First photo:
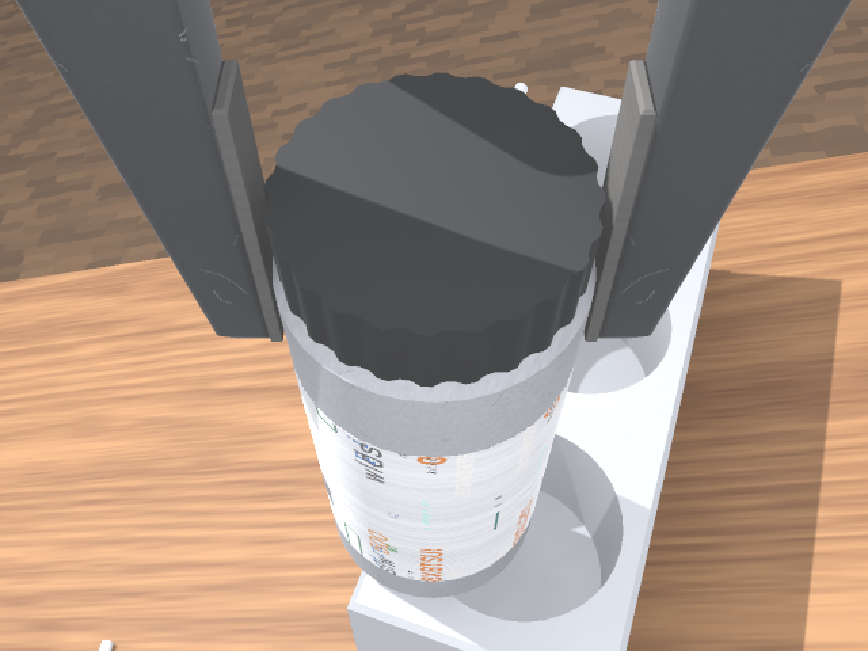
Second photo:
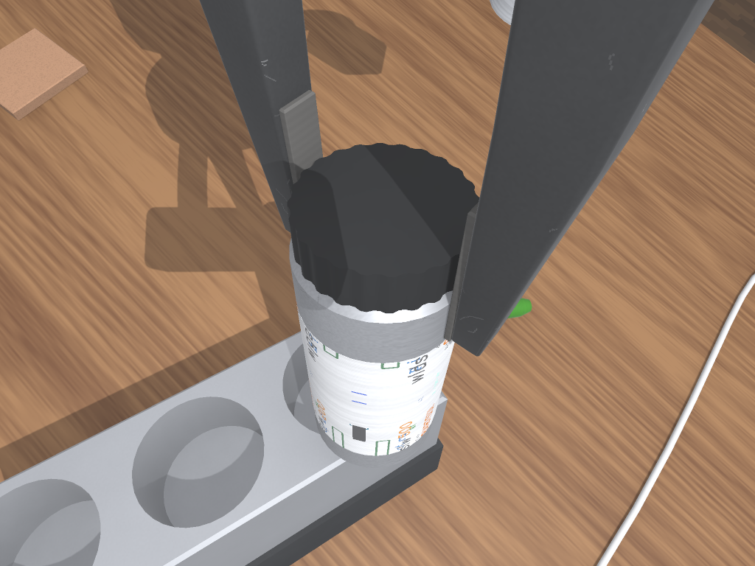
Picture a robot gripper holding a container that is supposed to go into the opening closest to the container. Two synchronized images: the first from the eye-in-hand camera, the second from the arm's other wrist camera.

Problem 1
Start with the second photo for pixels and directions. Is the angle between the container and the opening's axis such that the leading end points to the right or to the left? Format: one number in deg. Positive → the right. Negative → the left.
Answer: -2
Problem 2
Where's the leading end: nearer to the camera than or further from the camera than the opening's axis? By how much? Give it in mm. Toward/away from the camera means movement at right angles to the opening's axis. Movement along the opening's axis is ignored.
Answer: 15.8 mm nearer
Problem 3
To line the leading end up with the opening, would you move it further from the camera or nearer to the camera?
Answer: further
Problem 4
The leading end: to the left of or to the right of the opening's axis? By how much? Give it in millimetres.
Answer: 11.3 mm right
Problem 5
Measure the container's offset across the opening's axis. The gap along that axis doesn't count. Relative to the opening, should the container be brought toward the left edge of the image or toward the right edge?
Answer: It should be brought toward the left edge.
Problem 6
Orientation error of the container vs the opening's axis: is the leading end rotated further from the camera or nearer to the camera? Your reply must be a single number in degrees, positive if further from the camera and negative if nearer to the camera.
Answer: -3
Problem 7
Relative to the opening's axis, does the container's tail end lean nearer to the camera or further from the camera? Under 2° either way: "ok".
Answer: further
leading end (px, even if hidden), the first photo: (432, 501)
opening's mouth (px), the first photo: (518, 516)
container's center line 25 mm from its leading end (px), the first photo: (433, 455)
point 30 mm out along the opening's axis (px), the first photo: (530, 455)
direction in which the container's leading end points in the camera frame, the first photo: [0.00, 0.53, 0.85]
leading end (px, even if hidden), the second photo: (374, 411)
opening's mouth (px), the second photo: (341, 378)
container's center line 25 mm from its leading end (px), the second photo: (375, 379)
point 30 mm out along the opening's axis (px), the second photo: (335, 342)
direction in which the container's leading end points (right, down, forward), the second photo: [-0.04, 0.62, 0.78]
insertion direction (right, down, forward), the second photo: [0.00, 0.58, 0.81]
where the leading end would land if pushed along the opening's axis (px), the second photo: (374, 413)
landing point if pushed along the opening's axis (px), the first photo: (432, 505)
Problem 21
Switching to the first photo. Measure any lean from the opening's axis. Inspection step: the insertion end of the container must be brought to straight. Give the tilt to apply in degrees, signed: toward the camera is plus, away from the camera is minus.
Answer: 4°
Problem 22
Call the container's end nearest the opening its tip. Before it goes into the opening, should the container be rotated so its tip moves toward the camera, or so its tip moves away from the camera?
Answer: It should be rotated so its tip moves toward the camera.
